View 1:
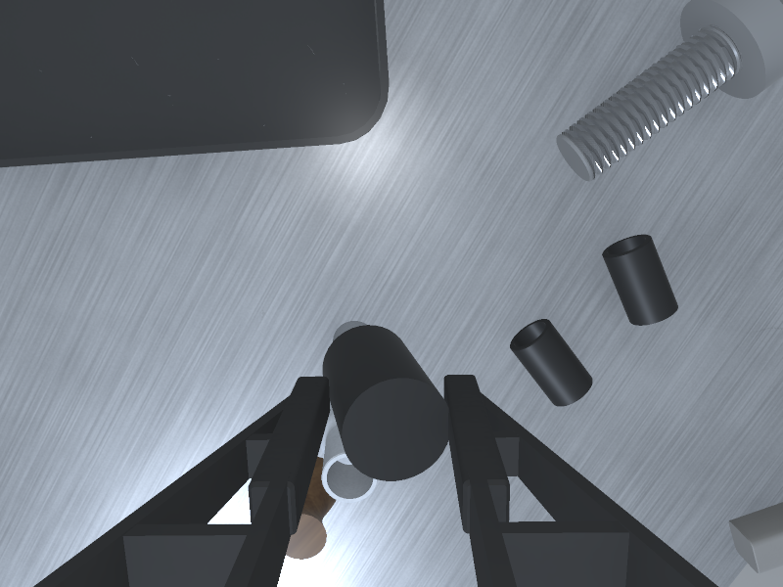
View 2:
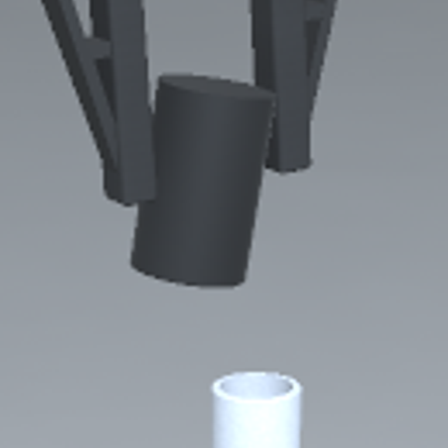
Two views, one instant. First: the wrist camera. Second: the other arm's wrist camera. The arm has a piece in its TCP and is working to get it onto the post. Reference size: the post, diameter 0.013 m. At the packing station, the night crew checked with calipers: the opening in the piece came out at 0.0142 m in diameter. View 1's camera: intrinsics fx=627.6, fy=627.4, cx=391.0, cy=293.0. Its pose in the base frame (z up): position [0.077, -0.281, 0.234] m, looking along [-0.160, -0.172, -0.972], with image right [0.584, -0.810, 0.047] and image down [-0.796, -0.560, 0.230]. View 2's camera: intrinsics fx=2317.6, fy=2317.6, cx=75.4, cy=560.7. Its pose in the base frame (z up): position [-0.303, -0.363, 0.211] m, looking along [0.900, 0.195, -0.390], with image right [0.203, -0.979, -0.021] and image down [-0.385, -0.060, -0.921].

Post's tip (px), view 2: (256, 386)

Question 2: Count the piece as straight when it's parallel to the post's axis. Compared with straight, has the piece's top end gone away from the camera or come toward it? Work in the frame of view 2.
Away
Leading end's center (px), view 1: (366, 366)
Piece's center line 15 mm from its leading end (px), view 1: (380, 396)
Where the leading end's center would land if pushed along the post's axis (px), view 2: (187, 327)
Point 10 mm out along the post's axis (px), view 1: (349, 502)
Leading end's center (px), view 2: (187, 272)

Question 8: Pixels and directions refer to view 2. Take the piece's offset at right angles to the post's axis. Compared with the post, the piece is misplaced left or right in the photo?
Left
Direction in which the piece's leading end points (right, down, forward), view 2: [-0.14, 0.93, 0.34]
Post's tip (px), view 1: (350, 478)
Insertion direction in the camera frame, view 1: [-0.05, -0.23, 0.97]

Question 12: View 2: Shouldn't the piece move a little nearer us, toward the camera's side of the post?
Yes

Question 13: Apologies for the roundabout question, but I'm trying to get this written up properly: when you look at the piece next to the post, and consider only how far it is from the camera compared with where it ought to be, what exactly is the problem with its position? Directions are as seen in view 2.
It's too far from the camera
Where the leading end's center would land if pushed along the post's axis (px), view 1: (366, 352)
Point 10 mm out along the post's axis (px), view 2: (257, 319)
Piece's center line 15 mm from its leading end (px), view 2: (202, 177)

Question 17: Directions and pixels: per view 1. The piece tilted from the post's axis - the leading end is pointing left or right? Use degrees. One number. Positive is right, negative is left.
-10

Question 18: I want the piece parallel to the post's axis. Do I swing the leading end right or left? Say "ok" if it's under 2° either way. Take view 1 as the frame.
Right
